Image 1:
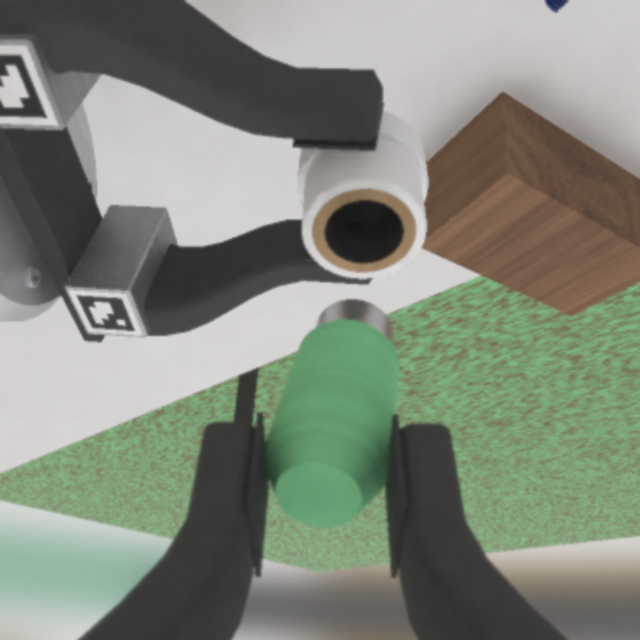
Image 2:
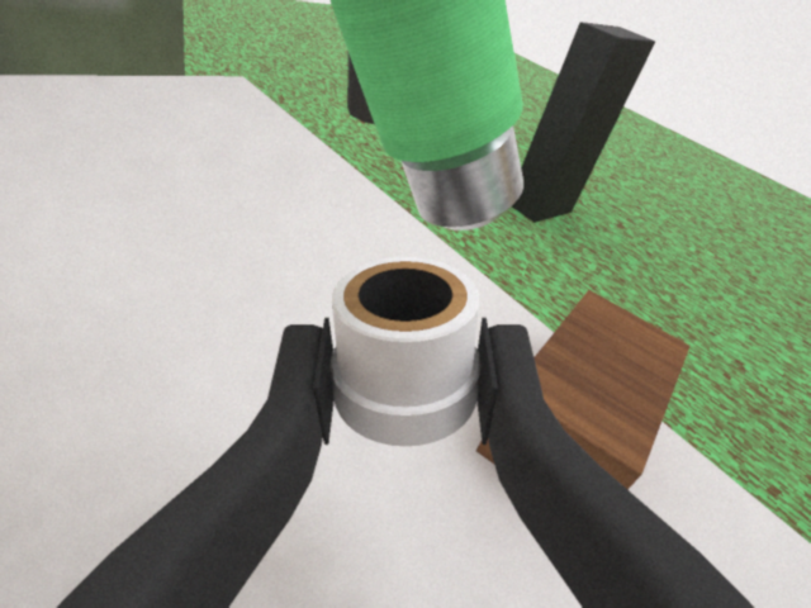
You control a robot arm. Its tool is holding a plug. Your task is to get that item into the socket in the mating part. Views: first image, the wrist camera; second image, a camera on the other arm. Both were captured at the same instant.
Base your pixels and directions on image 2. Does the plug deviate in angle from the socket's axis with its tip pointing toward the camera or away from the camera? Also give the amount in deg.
8 deg away

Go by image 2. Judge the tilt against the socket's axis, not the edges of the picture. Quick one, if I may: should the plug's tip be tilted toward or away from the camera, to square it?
Toward

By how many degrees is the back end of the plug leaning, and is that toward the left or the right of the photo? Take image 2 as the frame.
17°, toward the left.

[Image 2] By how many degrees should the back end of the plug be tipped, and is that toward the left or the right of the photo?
17°, toward the right.

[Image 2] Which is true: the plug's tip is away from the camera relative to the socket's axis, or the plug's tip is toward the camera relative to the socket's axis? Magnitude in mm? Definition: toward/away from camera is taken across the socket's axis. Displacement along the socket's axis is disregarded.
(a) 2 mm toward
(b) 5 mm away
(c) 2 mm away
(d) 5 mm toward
a

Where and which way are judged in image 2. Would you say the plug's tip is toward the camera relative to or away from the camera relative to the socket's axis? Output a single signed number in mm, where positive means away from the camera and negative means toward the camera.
-2
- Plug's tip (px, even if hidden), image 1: (355, 328)
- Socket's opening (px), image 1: (364, 233)
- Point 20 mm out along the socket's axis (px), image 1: (366, 300)
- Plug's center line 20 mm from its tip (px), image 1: (343, 382)
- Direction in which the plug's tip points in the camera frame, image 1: [0.12, -0.56, 0.82]
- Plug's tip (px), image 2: (472, 207)
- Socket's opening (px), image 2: (405, 293)
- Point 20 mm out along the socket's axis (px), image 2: (405, 186)
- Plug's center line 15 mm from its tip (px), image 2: (448, 116)
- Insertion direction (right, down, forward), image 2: [0.00, 0.81, 0.58]
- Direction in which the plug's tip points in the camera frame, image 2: [0.30, 0.71, 0.64]
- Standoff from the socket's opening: 18 mm
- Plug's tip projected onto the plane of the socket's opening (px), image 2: (465, 300)
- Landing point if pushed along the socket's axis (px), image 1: (354, 270)

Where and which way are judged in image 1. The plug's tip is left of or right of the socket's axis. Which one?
Left
